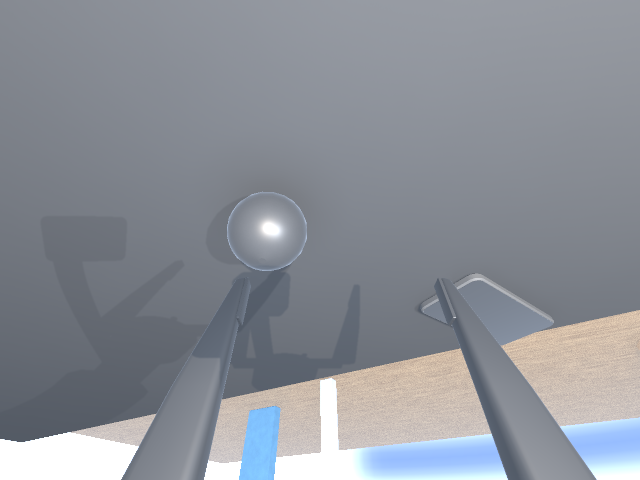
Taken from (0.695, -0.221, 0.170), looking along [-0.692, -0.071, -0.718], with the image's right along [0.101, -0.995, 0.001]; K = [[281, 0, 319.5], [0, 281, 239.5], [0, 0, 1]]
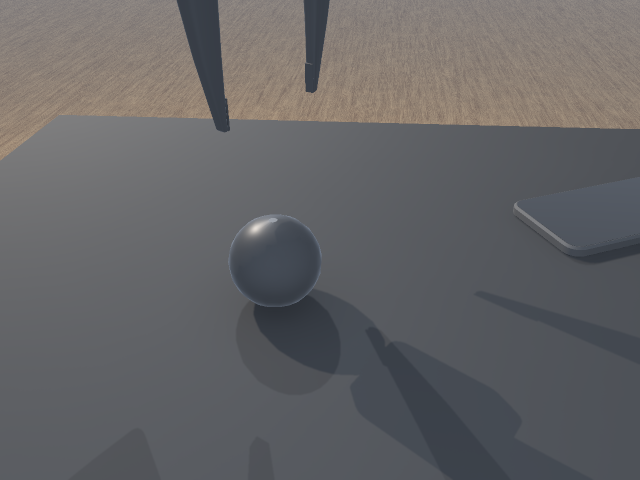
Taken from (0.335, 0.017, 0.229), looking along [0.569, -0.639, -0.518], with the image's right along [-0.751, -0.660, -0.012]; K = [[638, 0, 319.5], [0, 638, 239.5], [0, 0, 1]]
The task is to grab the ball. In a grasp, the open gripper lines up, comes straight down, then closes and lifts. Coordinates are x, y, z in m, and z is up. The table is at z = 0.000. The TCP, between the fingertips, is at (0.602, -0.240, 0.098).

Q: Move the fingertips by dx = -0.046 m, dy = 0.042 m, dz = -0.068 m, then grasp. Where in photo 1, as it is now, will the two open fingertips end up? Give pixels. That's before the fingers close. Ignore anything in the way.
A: (211, 239) and (323, 240)

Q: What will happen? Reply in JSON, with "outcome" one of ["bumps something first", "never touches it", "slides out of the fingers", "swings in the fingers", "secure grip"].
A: {"outcome": "secure grip"}

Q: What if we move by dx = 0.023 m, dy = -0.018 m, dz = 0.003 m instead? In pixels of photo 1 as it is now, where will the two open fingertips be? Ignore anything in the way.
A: (295, 251) and (511, 251)

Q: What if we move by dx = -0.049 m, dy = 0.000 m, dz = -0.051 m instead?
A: (268, 265) and (384, 265)

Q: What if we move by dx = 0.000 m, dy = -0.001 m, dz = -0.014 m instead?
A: (257, 257) and (428, 258)

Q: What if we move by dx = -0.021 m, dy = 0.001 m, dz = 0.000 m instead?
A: (250, 308) and (416, 308)

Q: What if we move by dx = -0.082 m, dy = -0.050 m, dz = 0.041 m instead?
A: (342, 444) and (488, 444)

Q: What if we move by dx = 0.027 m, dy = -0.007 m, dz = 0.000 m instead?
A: (263, 236) and (482, 236)

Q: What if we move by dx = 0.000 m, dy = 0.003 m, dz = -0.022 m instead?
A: (250, 244) and (414, 244)
